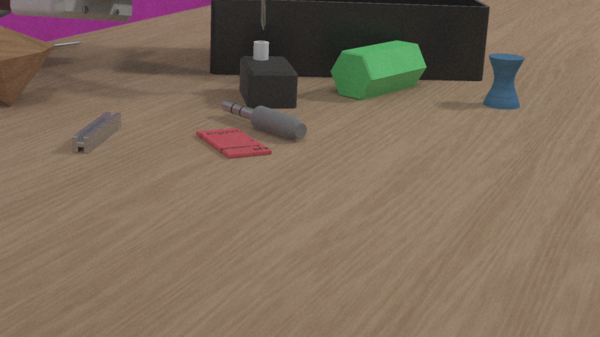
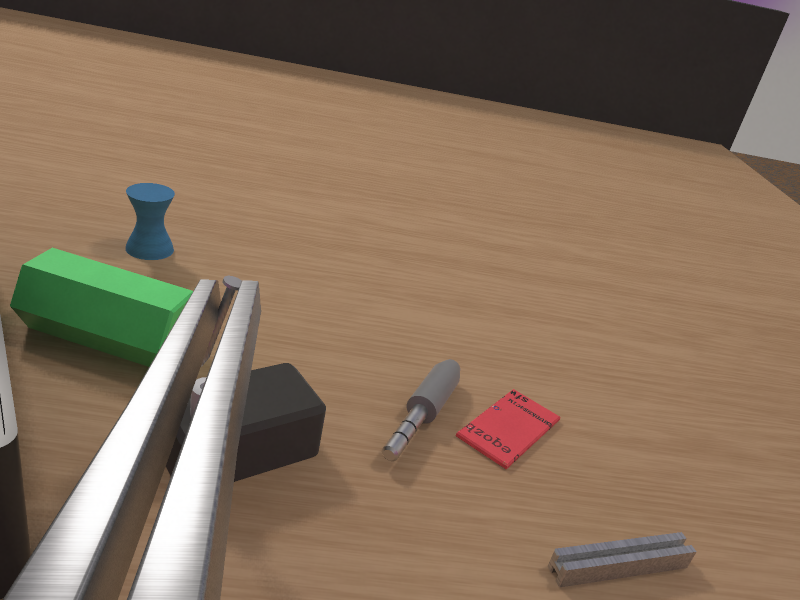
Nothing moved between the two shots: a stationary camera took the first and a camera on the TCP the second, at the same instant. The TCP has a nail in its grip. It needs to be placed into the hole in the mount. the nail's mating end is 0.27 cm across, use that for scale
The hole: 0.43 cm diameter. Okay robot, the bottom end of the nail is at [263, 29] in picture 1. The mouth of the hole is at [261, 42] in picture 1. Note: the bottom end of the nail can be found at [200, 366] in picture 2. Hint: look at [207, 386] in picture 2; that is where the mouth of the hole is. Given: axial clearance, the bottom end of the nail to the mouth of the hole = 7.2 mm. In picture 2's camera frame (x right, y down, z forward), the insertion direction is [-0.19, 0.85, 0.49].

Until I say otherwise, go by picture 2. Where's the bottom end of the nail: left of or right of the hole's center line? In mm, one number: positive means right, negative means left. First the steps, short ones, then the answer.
Tip at [200, 366], hole at [207, 386]
Gap along the axis ≈ 7.2 mm
Pushed straight in, it lands at [199, 385]
Its miss has a component of 7.4 px left
Scale that way ≈ 3.38 px/mm
Offset = 7.4 / 3.38 = 2.2 mm
Answer: -2.2
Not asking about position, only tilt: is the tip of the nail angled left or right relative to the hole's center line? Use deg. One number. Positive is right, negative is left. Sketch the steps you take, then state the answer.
Tip at [200, 366]
30 mm back along its center line: [232, 284]
If it were straight, that would be at [206, 281]
The difference has a component of 27.1 px right
At about 3.65 px/mm, that's 27.1 / 3.65 = 7.4 mm
Its top leans asin(7.4 / 30) = 14° that way, so its tip points left
Answer: -14
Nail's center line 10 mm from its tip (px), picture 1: [263, 14]
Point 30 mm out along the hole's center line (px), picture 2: [212, 303]
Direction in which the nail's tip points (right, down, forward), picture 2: [-0.42, 0.82, 0.39]
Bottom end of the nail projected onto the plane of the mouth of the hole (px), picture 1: [263, 41]
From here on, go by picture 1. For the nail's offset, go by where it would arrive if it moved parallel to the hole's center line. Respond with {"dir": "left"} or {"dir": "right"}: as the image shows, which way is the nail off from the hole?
{"dir": "right"}
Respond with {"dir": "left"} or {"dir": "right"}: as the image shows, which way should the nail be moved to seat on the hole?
{"dir": "left"}
